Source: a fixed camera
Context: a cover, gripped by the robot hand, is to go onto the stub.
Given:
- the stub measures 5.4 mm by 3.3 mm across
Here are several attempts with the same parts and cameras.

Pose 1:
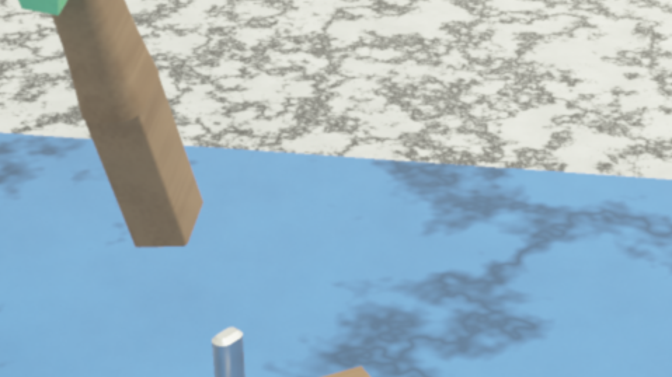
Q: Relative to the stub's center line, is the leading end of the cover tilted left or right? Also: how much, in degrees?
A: right, 12 deg

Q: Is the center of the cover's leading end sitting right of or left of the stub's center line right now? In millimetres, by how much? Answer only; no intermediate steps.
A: left, 7.1 mm

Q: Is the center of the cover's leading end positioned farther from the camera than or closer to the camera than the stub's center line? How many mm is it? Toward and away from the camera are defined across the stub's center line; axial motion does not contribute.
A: closer, 1.7 mm
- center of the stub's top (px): (226, 333)
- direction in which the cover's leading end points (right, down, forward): [0.14, 0.71, 0.69]

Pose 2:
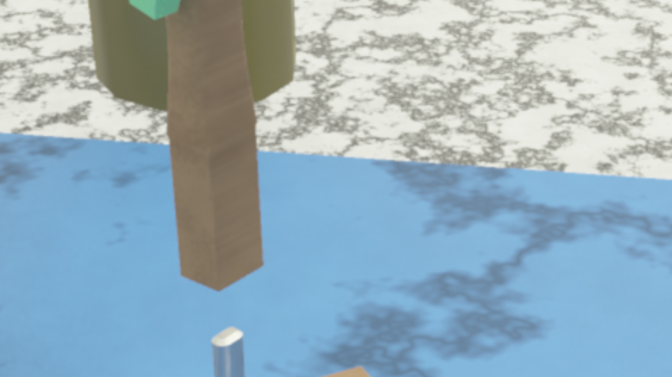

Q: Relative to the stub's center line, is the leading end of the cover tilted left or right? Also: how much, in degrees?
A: 0 deg

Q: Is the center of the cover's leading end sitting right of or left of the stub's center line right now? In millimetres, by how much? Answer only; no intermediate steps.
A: 0.0 mm

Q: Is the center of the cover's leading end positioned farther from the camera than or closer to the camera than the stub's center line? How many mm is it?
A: 0.0 mm
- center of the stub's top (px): (226, 333)
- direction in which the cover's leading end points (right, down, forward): [-0.03, 0.85, 0.52]

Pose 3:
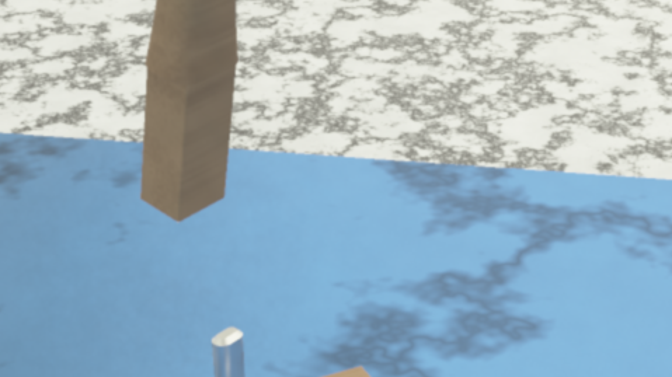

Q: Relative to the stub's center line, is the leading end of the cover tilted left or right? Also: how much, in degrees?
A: left, 7 deg

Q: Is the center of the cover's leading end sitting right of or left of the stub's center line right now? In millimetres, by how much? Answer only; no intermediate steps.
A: left, 5.0 mm

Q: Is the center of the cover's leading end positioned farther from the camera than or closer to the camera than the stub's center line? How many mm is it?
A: farther, 5.2 mm
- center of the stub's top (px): (226, 333)
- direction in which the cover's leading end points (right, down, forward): [-0.18, 0.76, 0.62]

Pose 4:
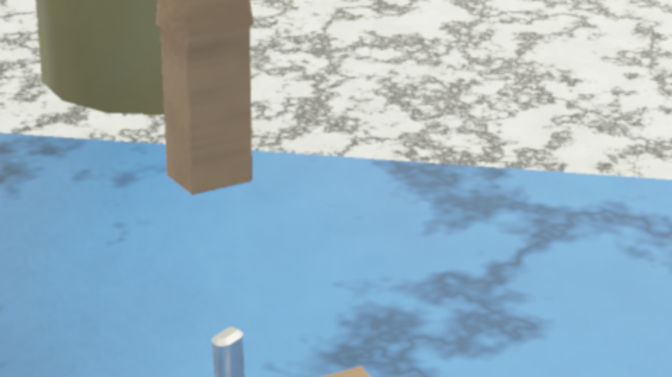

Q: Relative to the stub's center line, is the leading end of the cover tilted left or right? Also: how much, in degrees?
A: left, 2 deg

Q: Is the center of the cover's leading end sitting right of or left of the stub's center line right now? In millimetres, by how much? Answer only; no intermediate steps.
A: left, 0.9 mm

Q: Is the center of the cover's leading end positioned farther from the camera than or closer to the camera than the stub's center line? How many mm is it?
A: farther, 1.0 mm
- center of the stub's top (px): (226, 333)
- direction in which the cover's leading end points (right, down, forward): [-0.06, 0.87, 0.48]

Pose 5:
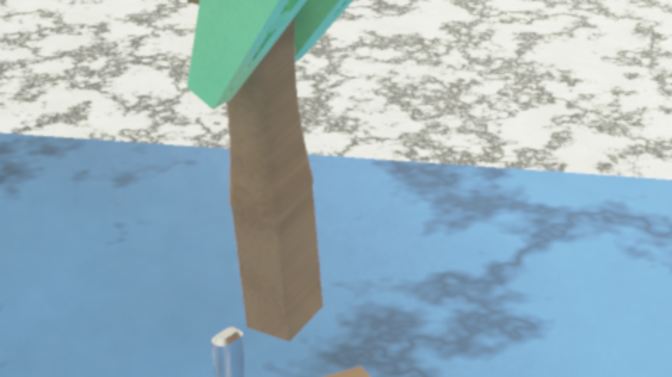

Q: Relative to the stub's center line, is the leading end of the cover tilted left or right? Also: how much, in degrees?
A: right, 3 deg

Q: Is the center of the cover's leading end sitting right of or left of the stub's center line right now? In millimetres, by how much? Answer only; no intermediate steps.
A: right, 9.1 mm

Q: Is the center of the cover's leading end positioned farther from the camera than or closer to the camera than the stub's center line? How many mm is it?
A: farther, 1.3 mm
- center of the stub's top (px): (226, 333)
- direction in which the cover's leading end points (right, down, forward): [0.00, 0.77, 0.63]

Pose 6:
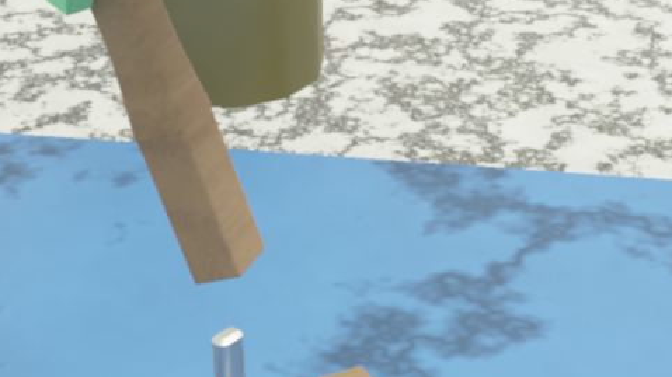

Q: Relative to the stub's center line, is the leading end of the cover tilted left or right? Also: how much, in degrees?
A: right, 17 deg

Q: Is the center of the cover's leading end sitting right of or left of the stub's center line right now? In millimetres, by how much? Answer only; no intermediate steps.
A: right, 1.3 mm

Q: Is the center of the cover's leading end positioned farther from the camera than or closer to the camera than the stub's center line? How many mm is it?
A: closer, 0.3 mm
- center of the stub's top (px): (226, 333)
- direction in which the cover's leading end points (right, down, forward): [0.28, 0.87, 0.41]

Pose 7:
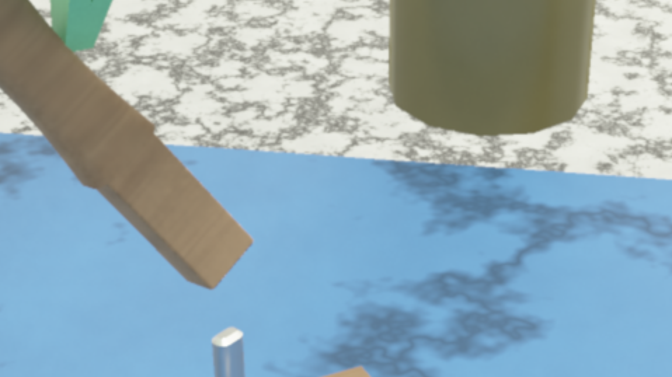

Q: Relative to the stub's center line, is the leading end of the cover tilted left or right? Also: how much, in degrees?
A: right, 34 deg

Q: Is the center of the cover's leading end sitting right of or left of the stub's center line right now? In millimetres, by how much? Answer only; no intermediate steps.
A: left, 0.1 mm

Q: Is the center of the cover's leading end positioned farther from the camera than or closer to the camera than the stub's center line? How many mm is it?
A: farther, 1.6 mm
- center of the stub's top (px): (226, 333)
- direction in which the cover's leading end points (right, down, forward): [0.52, 0.62, 0.59]

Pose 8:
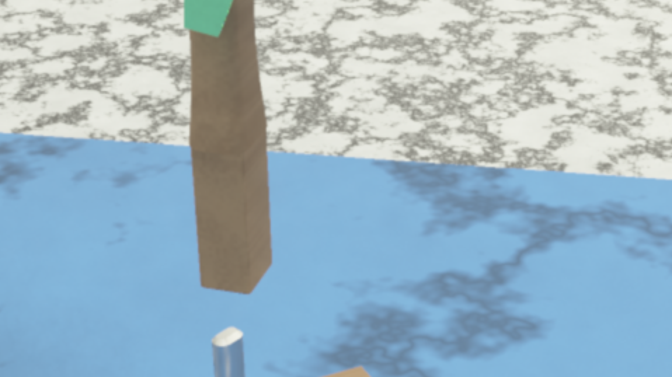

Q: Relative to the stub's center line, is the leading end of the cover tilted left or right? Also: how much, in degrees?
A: 0 deg

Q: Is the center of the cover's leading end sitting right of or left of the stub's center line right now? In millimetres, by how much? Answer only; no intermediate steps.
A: right, 2.1 mm

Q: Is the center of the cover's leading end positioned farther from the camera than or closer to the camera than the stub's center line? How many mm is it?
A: farther, 1.8 mm
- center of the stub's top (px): (226, 333)
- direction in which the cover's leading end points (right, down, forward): [-0.04, 0.85, 0.53]
